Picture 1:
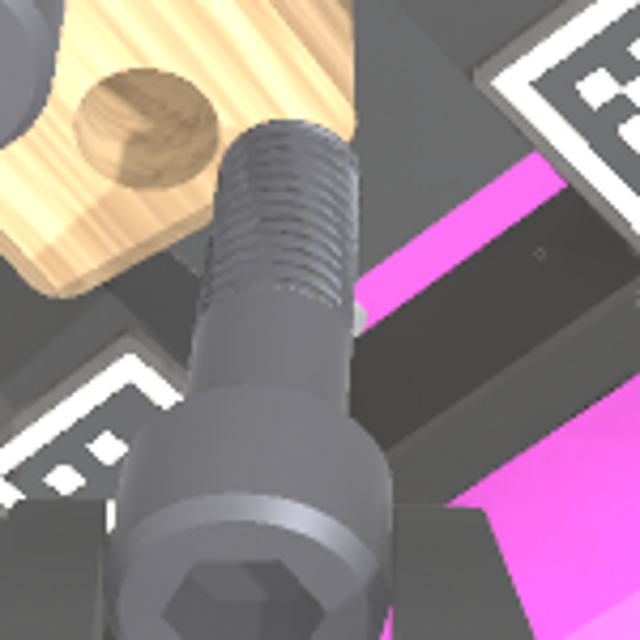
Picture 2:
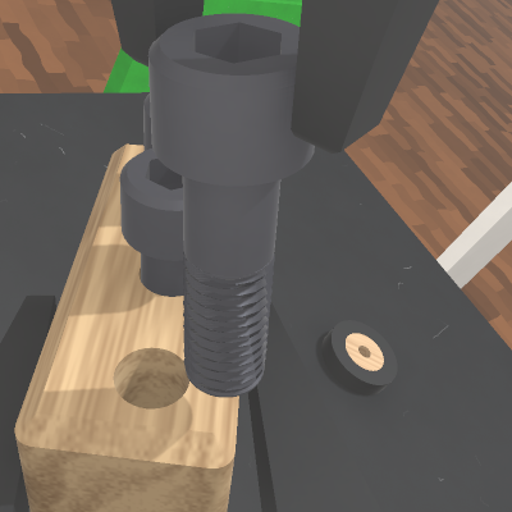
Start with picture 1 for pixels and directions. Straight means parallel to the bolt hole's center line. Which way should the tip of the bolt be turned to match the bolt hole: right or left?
Left
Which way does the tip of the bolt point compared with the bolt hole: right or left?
Right
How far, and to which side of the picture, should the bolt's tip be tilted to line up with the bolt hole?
3° to the left
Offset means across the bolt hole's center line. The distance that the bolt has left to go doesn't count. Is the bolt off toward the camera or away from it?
toward
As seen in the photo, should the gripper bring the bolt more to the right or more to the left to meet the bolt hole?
It should bring it more to the left.
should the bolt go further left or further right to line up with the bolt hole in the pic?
further left
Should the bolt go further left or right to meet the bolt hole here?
left
